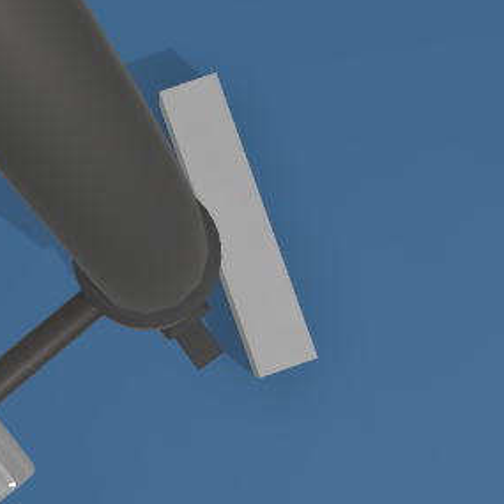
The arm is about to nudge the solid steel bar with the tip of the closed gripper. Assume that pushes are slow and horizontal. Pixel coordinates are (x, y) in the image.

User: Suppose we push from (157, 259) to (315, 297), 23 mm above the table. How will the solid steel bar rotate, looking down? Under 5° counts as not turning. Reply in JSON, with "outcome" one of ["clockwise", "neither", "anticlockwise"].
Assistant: {"outcome": "anticlockwise"}

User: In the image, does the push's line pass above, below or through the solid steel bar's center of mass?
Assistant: Below it

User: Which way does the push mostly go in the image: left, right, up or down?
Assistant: right
